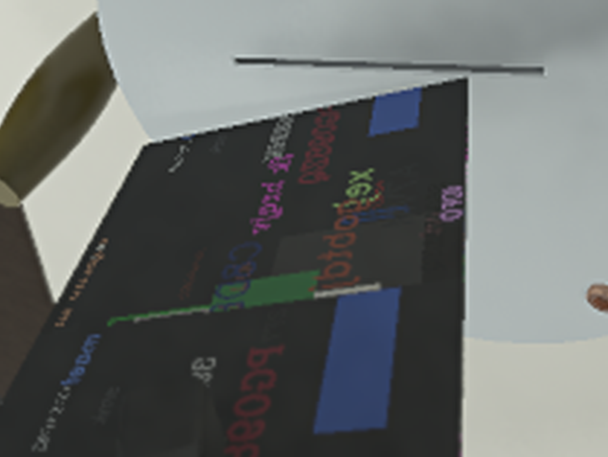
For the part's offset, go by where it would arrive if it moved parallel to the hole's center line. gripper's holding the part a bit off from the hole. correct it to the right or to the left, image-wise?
to the right
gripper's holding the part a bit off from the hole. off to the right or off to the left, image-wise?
to the left
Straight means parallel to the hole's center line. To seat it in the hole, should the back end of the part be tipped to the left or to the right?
left
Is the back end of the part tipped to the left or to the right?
right
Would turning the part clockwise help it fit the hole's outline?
Yes.
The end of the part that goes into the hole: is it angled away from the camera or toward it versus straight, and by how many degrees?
Away from the camera, 22°
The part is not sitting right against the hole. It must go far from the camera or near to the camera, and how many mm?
Near to the camera, by 5.9 mm.
